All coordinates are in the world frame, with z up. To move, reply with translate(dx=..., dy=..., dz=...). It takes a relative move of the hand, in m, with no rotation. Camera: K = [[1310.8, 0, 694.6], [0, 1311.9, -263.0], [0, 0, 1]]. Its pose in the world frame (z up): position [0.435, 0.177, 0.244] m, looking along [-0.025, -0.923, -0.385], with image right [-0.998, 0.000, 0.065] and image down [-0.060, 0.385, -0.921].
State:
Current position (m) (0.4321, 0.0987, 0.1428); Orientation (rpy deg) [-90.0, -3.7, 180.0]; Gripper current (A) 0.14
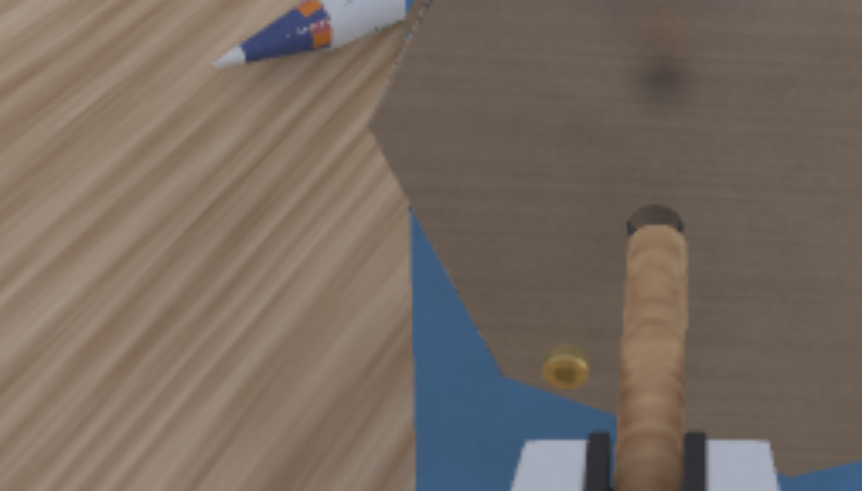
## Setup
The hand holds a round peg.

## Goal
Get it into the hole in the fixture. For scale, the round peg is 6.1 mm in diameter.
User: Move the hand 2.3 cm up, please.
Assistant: translate(dx=0.0000, dy=0.0000, dz=0.0230)
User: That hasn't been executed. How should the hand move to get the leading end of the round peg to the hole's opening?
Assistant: translate(dx=0.0001, dy=-0.0139, dz=-0.0105)
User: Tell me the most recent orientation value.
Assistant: [-90.0, -3.7, 180.0]
